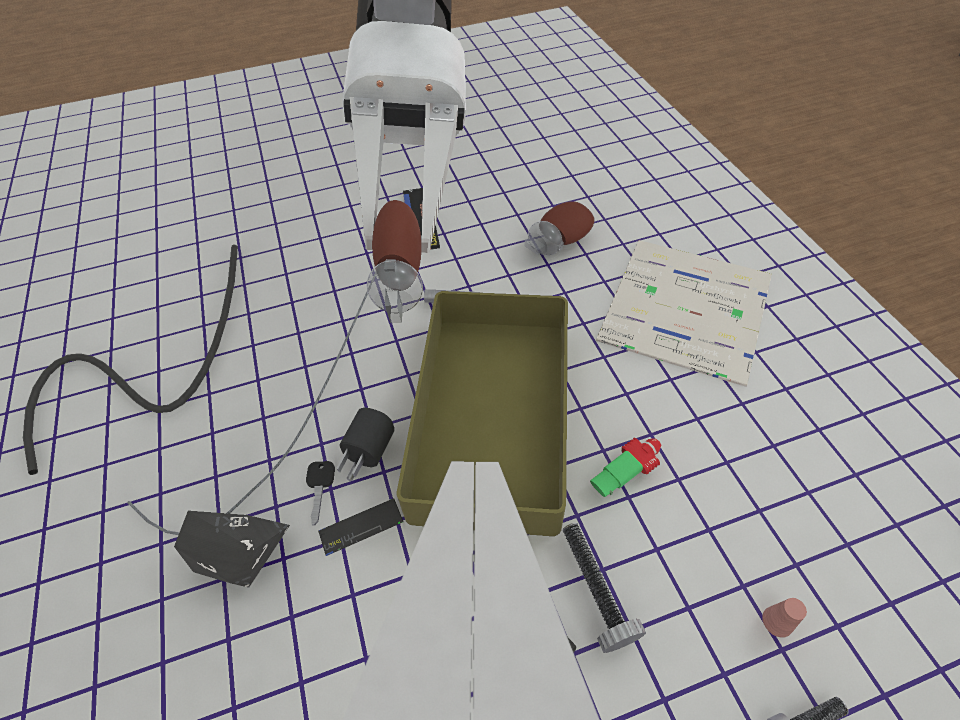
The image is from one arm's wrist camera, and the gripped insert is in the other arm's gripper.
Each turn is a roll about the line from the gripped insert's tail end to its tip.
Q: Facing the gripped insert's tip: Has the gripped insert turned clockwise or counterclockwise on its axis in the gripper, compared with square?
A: counterclockwise
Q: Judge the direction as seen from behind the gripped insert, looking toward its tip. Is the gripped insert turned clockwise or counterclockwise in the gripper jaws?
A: clockwise
